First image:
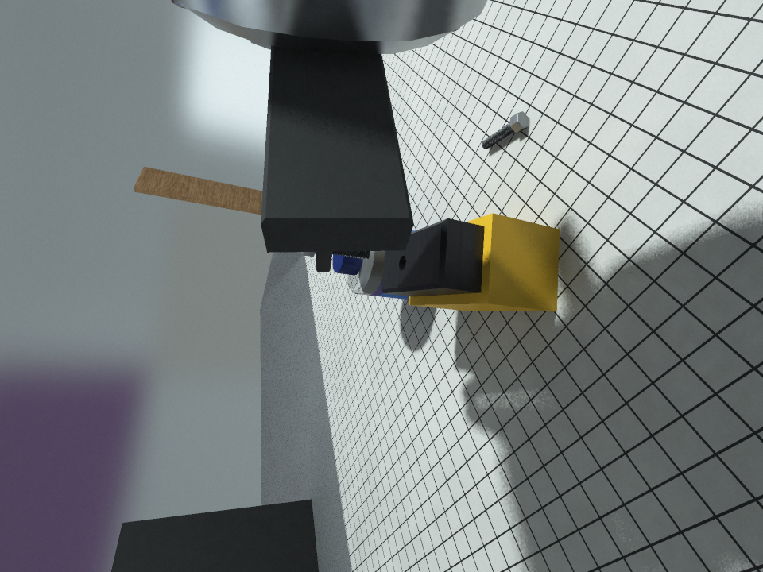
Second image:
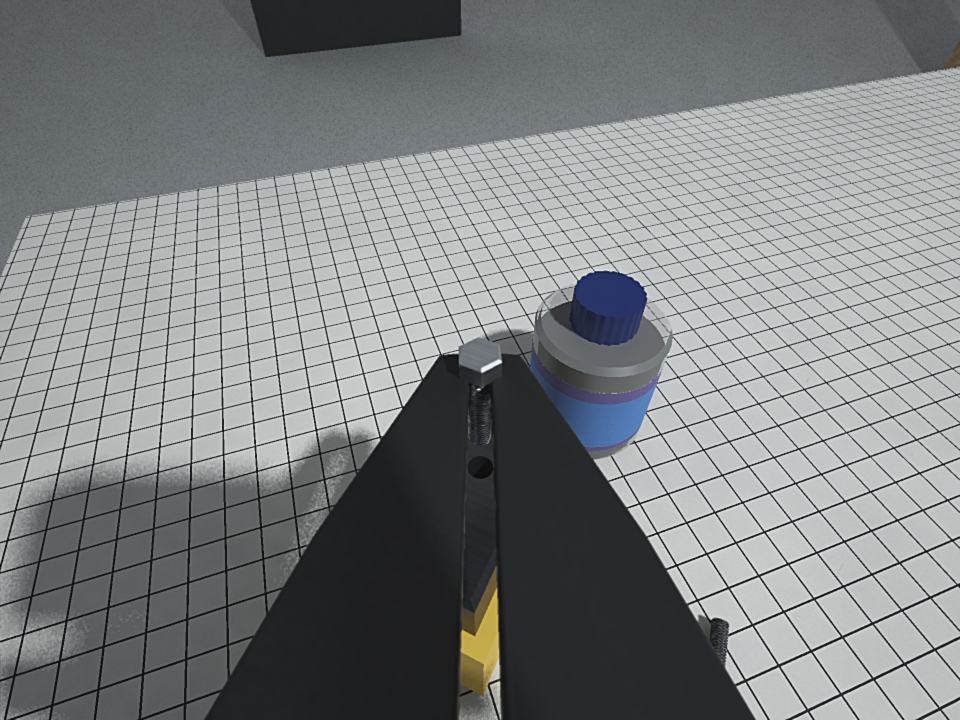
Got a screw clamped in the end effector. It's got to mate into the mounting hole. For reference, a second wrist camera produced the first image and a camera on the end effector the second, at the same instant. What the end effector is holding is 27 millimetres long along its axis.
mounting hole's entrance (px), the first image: (402,263)
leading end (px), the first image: (368,254)
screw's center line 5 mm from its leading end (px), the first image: (357,252)
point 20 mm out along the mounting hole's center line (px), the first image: (360,256)
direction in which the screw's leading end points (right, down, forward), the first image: [0.91, 0.11, 0.41]
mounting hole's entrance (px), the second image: (480,467)
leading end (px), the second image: (479,436)
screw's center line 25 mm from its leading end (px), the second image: (479,361)
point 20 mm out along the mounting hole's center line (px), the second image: (480,420)
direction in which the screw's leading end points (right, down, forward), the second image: [0.00, 0.68, 0.74]
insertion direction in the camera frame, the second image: [0.00, 0.68, 0.74]
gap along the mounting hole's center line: 17.5 mm
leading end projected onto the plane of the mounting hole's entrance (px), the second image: (479,477)
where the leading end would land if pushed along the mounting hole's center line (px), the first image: (405,259)

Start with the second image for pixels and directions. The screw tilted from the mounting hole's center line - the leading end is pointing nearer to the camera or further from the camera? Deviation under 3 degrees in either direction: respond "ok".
ok

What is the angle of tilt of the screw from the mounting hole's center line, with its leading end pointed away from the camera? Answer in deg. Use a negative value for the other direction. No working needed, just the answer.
0.0

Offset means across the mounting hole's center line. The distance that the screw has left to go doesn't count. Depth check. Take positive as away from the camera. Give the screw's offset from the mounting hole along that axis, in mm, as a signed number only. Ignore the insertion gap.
-2.8

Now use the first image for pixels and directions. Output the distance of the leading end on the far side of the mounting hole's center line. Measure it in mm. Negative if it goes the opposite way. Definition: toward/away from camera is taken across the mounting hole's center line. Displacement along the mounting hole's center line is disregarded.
-2.3
